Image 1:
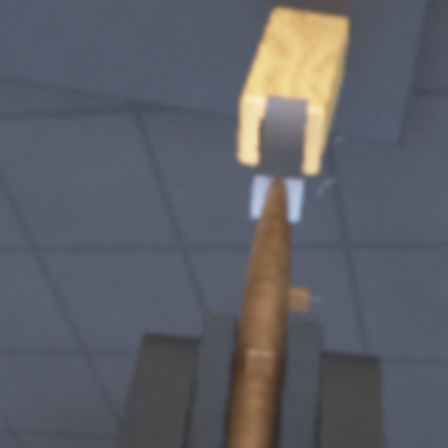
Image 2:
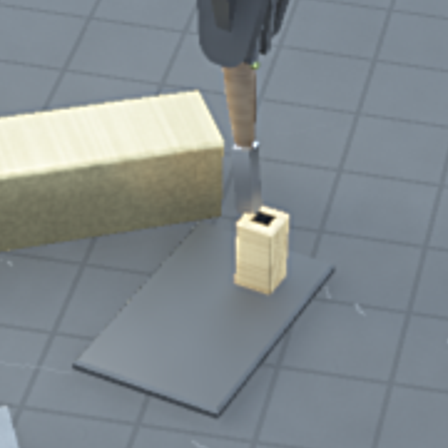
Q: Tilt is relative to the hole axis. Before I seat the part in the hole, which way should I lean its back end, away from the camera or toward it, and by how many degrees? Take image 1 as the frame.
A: Away from the camera, by 10.6 degrees.
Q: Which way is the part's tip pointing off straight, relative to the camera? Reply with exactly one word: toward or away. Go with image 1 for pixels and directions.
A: away
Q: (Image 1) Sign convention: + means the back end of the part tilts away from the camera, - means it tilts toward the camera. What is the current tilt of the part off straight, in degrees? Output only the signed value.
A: -10.6
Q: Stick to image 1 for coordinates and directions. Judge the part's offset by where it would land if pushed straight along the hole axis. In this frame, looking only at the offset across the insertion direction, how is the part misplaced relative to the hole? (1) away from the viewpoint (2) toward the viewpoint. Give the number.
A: 2
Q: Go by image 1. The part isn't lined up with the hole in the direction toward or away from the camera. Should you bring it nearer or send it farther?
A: Farther
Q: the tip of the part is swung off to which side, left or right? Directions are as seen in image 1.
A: left
